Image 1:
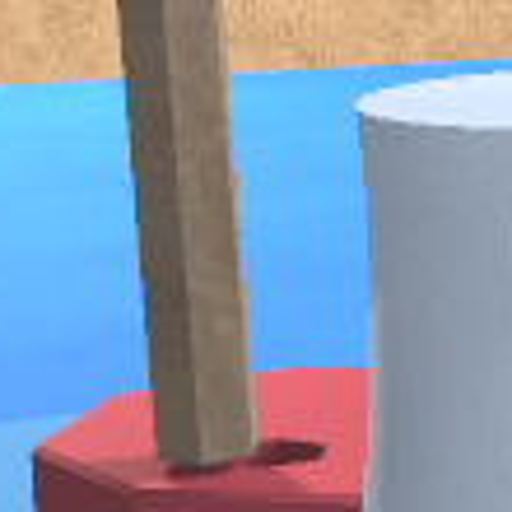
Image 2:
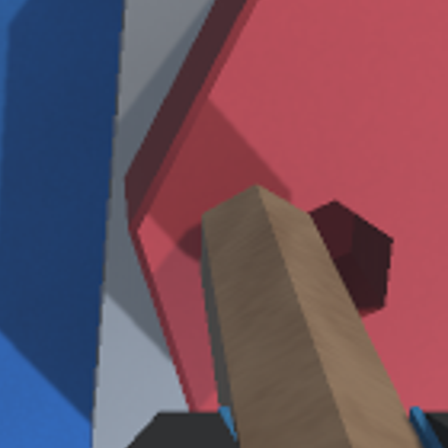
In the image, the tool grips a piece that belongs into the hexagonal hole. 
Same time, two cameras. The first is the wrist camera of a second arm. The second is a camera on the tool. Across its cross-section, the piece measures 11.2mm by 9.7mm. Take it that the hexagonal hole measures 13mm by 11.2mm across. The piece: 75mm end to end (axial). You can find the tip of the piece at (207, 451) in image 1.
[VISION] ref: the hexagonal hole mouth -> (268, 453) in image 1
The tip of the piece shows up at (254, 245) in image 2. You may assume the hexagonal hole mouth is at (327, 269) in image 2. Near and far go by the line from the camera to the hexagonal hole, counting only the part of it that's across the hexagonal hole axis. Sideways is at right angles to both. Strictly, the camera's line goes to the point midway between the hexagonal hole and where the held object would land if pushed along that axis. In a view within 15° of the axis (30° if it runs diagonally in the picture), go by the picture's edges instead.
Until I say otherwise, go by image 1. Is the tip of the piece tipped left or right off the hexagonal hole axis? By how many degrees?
right, 2°
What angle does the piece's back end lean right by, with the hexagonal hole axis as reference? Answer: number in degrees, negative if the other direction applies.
-2
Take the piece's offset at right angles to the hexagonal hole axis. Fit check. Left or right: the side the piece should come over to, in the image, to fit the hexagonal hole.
Right
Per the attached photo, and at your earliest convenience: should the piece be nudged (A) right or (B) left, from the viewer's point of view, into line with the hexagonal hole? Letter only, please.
A
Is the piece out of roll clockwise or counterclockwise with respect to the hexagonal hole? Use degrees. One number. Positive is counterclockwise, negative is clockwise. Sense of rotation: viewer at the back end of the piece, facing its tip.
4
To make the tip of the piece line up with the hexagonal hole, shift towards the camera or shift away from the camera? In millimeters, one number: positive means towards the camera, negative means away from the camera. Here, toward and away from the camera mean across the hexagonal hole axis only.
-4.0
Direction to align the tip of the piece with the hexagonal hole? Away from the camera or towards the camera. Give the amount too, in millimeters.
away, 4.0 mm
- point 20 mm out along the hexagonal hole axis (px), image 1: (259, 258)
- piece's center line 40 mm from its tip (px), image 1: (174, 54)
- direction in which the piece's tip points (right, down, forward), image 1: [0.08, 0.99, 0.13]
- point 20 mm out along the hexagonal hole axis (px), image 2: (360, 331)
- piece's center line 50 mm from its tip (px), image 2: (306, 417)
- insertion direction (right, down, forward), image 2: [0.00, -0.26, 0.97]
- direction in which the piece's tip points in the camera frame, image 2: [0.03, -0.24, 0.97]
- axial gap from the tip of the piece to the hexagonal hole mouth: 1.4 mm
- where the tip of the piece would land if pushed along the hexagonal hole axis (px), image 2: (253, 241)
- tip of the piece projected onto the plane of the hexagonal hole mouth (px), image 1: (208, 465)
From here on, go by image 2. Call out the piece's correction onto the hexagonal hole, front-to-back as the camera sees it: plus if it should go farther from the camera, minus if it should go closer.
+5.3 mm
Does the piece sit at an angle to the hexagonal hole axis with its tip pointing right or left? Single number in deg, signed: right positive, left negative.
1
